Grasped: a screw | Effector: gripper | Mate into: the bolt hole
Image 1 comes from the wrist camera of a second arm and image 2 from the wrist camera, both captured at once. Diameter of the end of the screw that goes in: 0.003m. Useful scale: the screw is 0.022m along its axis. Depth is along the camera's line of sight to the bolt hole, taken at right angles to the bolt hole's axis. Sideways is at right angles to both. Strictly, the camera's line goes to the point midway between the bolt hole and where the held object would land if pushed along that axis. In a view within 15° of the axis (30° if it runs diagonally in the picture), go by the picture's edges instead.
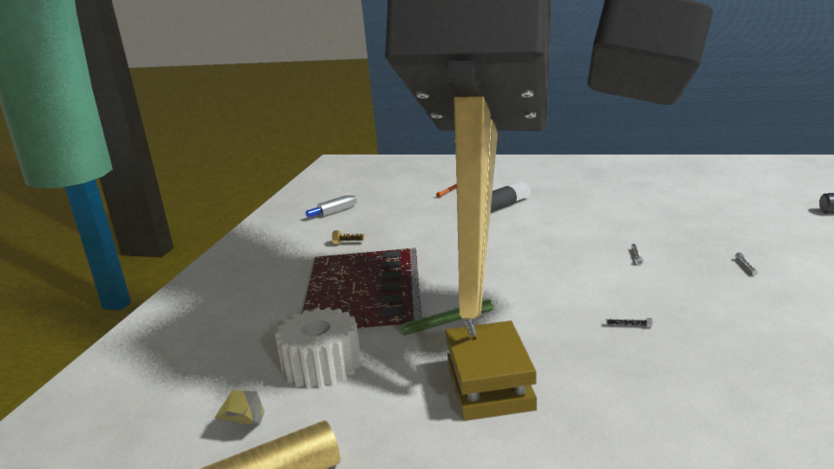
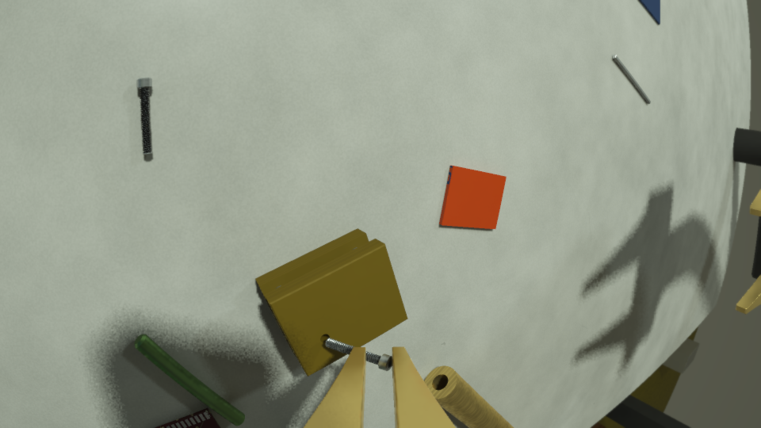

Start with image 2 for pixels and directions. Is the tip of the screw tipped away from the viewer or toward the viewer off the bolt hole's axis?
toward
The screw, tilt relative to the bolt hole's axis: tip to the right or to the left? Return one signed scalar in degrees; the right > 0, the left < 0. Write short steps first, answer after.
Tip at (327, 342)
20 mm back along its center line: (385, 362)
If it were straight, that would be at (356, 377)
The difference has a component of 33.2 px to the right
At about 3.56 px/mm, that's 33.2 / 3.56 = 9.3 mm
Its back end leans asin(9.3 / 20) = 28° that way, so its tip points to the left
So: -28
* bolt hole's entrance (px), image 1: (473, 338)
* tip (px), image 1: (472, 333)
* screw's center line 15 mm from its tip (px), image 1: (467, 318)
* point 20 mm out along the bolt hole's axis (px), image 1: (470, 298)
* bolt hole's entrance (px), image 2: (325, 338)
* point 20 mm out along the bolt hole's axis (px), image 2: (352, 372)
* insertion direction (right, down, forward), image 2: [-0.48, -0.21, 0.85]
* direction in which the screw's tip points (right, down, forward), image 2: [-0.88, -0.15, 0.45]
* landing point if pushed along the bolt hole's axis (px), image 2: (325, 338)
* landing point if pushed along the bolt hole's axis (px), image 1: (472, 338)
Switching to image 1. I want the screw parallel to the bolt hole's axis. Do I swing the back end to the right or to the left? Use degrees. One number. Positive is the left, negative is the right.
-6
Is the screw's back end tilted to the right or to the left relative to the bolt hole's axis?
left
